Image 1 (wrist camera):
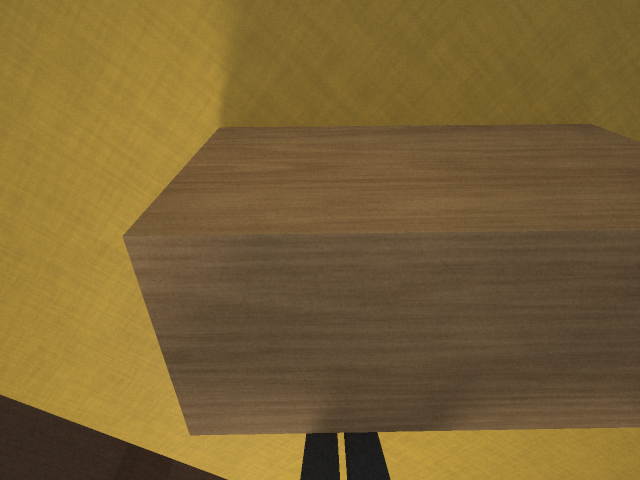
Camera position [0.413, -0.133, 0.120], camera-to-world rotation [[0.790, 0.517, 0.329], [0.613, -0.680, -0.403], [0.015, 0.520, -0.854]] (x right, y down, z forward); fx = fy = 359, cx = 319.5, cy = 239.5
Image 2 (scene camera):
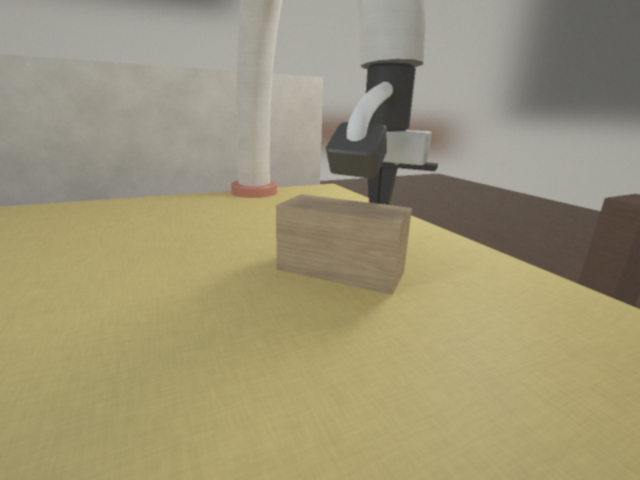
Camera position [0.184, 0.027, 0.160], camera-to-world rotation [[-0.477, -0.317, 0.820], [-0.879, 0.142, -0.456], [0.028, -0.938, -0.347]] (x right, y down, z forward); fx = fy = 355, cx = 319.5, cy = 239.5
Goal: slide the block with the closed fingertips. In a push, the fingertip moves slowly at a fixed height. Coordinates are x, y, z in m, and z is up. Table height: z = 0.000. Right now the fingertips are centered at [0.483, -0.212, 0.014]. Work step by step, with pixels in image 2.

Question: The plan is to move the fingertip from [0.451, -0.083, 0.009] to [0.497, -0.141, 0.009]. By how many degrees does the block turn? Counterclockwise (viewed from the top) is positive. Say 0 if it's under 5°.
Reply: Center of mass: [342, 239]
Path: [280, 286] to [314, 257]
Looking along the push, its line passes 0.031 m left of the center of mass.
Pushing on the left turns it clockwise.
Answer: -25
